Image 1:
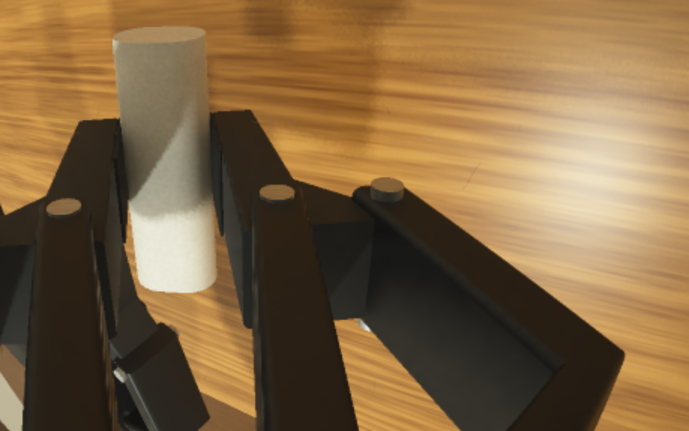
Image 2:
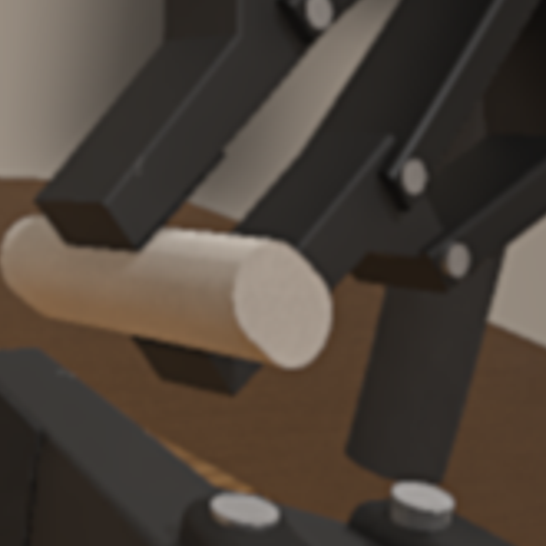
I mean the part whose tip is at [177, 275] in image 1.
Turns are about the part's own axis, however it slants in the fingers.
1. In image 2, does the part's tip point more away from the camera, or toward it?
toward

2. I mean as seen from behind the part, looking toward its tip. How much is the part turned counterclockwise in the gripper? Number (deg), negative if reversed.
-13

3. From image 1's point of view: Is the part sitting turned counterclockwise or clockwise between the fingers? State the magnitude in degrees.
13 deg clockwise

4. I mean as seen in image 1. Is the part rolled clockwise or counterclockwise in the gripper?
clockwise

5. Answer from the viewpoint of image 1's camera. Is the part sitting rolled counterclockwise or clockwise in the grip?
clockwise
